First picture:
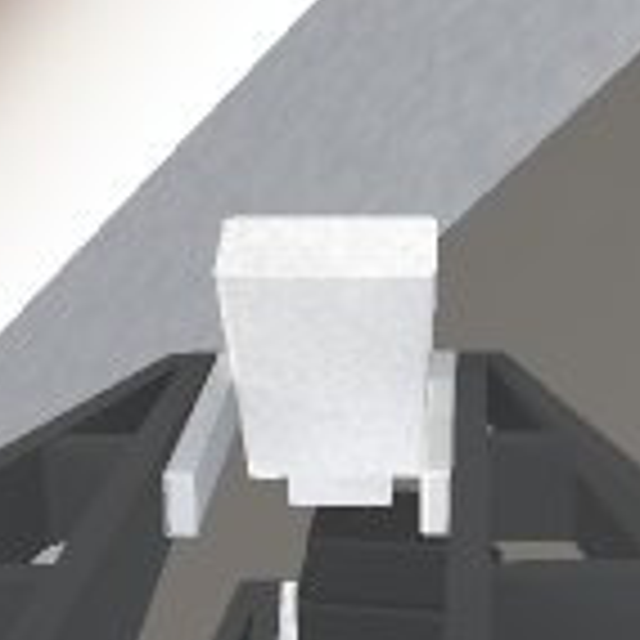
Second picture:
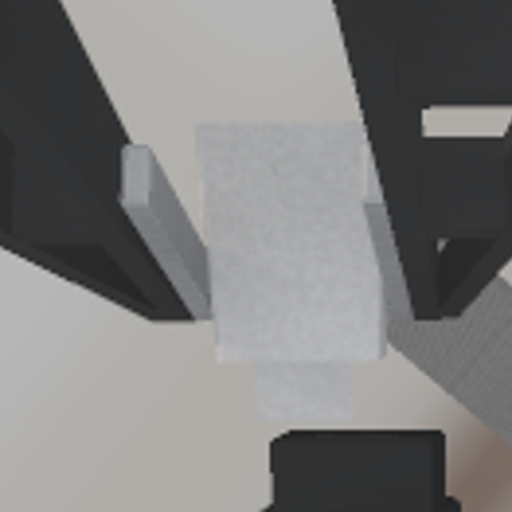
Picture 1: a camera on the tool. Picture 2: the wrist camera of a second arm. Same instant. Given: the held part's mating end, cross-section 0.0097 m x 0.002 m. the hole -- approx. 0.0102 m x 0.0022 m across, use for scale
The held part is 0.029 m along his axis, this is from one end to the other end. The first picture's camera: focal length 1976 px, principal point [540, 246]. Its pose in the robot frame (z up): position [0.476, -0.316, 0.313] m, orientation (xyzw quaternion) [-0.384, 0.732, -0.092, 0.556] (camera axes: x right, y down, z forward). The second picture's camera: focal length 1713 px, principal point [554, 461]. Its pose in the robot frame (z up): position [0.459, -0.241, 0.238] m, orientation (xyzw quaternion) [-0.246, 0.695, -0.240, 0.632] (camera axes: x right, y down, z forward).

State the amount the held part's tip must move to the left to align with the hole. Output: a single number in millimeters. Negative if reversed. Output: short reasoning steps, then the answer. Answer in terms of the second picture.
Tip at [305, 418], hole at [358, 434]
Gap along the axis ≈ 1.6 mm
Pushed straight in, it lands at [306, 434]
Its miss has a component of 52.6 px to the left
Scale that way ≈ 10.04 px/mm
Offset = 52.6 / 10.04 = 5.2 mm
Answer: -5.2
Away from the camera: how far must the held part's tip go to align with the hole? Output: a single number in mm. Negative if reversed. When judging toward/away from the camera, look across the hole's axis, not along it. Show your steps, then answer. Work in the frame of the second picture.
The second picture: tip at [305, 418], hole at [358, 434]
The first picture: tip at [341, 499], hole at [398, 516]
Let g be the gap along the axis, d the offset away from the second picture's camera, and s the offset to the right in the second picture
s ≈ -5.2 mm
In the second picture it looks 1.7 mm out along the axis: 0.99 g + 0.13 d = 1.7
In the first picture it looks 1.8 mm out along the axis: 0.75 g + 0.66 d + 0.04 s = 1.8
Solving: g = 1.5 mm, d = 1.3 mm
Answer: -1.3
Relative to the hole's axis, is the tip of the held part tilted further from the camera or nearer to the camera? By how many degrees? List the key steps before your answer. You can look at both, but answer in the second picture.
If it were straight, the held part would be seen about 83° from end-on
It's seen about 83° from end-on
Its tail end leans 83 - 83 = 0°
Answer: 0°
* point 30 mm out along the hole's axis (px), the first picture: [390, 257]
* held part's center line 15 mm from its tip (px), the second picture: [300, 268]
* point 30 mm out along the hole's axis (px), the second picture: [350, 130]
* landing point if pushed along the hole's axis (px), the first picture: [342, 511]
